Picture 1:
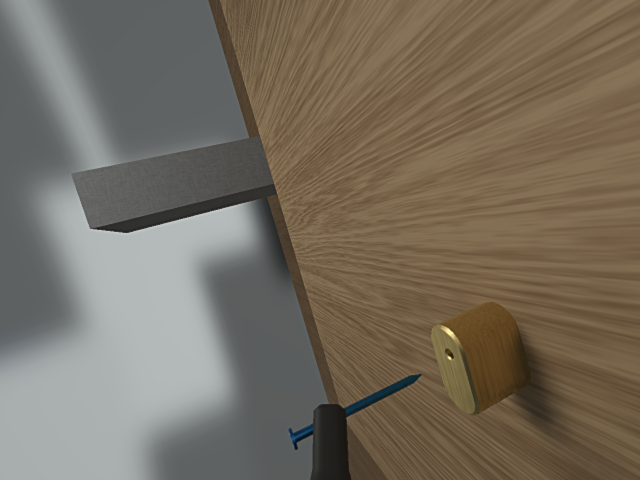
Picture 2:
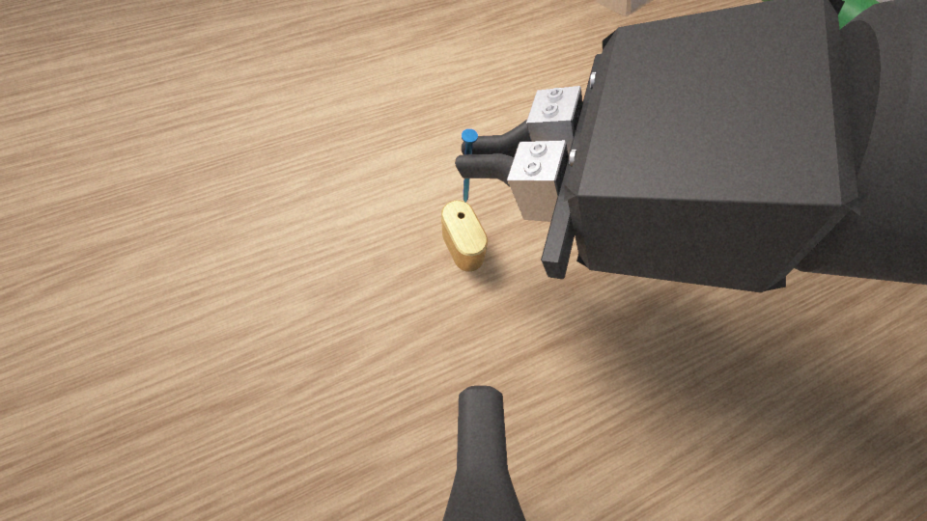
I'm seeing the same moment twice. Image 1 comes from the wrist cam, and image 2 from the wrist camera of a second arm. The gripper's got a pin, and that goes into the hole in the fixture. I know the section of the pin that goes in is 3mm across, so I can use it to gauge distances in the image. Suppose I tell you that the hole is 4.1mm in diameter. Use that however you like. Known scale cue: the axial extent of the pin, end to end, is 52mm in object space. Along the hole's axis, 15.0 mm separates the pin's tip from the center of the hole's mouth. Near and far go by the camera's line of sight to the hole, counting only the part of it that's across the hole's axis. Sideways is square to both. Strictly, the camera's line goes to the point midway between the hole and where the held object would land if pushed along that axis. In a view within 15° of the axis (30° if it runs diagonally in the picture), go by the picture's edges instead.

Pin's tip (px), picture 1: (421, 374)
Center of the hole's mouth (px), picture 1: (449, 354)
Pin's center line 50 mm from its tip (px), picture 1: (297, 436)
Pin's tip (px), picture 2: (465, 202)
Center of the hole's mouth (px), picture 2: (461, 215)
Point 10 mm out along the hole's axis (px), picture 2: (461, 206)
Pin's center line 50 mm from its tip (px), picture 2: (469, 138)
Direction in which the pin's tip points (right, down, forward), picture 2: [-0.04, 0.35, 0.93]
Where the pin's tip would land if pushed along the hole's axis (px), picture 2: (464, 216)
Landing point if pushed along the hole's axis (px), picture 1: (453, 358)

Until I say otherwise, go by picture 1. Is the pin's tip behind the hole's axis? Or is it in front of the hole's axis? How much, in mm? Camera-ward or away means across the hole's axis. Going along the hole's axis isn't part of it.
In front, 0.6 mm
